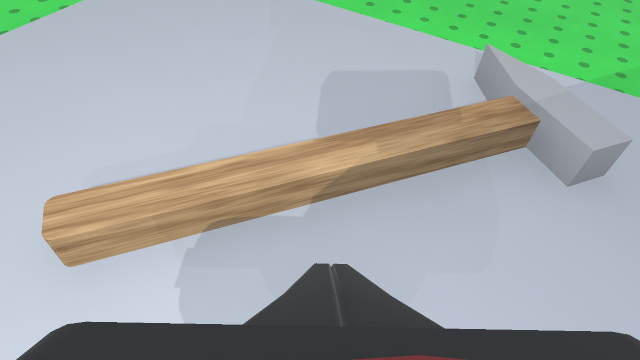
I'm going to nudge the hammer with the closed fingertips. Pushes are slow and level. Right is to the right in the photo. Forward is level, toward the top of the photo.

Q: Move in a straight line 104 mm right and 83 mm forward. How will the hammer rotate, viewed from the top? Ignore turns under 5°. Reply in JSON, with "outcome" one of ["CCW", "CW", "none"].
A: {"outcome": "none"}
